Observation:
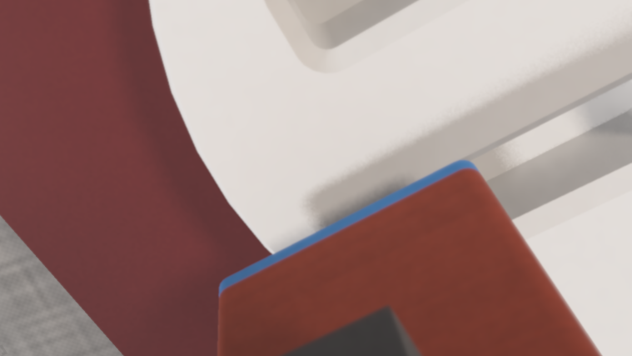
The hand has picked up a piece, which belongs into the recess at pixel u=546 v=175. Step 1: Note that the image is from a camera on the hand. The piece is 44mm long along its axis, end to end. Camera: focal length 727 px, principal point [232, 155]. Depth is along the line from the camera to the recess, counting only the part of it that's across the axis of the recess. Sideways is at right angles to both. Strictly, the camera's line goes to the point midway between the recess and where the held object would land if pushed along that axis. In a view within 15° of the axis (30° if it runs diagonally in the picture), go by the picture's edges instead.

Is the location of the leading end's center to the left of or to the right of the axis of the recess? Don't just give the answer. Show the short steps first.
Leading end at [355, 250], recess at [546, 175]
Gap along the axis ≈ 8.0 mm
Pushed straight in, it lands at [345, 212]
Its miss has a component of 195.7 px to the left
Scale that way ≈ 8.79 px/mm
Offset = 195.7 / 8.79 = 22.3 mm
So: left
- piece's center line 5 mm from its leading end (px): [362, 277]
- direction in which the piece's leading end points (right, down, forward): [0.00, -0.44, 0.90]
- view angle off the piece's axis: 35°
